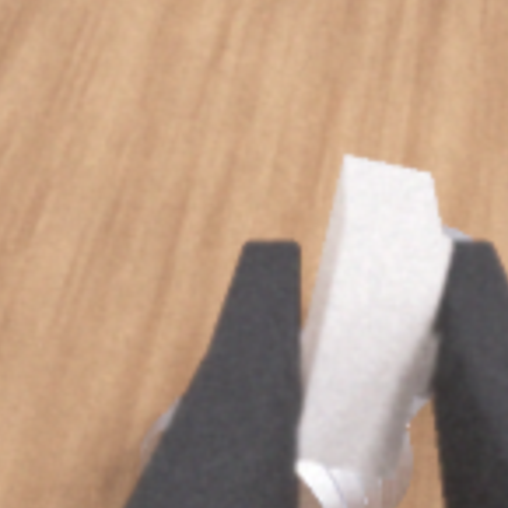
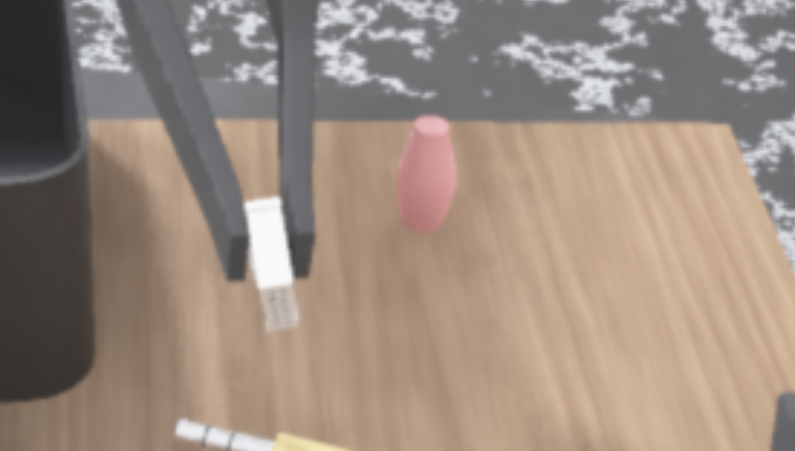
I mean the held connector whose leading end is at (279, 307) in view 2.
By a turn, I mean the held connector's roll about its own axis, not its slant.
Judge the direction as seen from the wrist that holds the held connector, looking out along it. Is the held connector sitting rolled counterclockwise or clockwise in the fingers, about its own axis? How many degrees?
clockwise, 12°
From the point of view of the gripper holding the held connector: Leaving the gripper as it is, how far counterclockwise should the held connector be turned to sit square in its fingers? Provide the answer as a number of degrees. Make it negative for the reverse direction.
12
